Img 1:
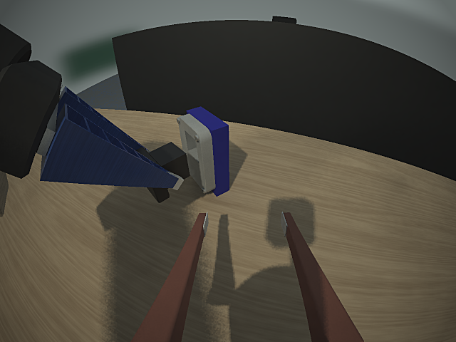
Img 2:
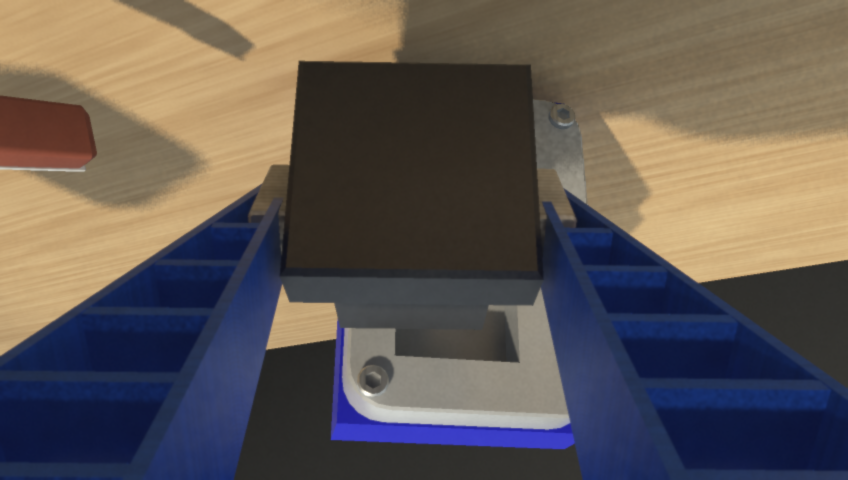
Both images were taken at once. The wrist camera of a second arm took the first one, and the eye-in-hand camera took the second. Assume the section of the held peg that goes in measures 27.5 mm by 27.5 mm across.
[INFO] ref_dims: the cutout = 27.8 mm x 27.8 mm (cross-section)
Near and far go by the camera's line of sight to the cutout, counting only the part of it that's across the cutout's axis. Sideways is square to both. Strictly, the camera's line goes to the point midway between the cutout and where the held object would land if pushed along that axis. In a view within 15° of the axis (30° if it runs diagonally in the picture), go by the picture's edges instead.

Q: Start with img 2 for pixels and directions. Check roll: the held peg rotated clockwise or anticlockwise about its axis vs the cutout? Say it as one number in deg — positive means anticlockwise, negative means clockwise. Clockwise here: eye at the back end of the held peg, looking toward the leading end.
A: 0
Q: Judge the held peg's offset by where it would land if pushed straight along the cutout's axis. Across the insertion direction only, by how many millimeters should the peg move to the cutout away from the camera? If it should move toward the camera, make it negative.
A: +5.8 mm
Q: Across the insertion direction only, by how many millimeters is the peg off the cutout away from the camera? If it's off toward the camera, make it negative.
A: -5.8 mm
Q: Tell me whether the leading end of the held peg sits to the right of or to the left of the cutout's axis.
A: left
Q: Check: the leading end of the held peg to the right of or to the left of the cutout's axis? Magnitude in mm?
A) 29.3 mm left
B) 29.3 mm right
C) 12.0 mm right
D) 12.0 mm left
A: D
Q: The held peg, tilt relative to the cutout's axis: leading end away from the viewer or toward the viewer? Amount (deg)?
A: 4° away
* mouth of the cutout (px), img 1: [191, 146]
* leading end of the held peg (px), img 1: [180, 158]
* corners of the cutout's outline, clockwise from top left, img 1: [184, 129], [196, 141], [198, 163], [187, 150]
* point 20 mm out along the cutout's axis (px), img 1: [174, 152]
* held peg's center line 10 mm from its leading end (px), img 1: [171, 163]
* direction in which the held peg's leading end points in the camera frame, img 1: [0.73, -0.45, 0.51]
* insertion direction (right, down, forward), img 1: [0.83, -0.38, 0.41]
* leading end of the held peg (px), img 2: [412, 263]
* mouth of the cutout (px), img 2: [457, 299]
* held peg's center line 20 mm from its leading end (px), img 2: [412, 219]
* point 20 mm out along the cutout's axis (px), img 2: [478, 264]
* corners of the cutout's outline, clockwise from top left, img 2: [397, 238], [514, 247], [519, 362], [394, 355]
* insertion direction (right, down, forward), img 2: [-0.17, 0.41, 0.89]
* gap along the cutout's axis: 18.8 mm
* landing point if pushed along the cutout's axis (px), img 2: [398, 296]
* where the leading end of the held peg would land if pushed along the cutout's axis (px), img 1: [197, 152]
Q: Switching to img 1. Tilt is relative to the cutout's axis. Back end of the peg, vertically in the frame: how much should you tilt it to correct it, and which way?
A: 5°, up
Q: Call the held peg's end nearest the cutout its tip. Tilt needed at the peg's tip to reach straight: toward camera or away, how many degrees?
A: Toward, 7°
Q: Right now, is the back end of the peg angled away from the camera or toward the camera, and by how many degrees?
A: Toward the camera, 7 degrees
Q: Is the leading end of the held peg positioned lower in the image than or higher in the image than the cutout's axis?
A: lower
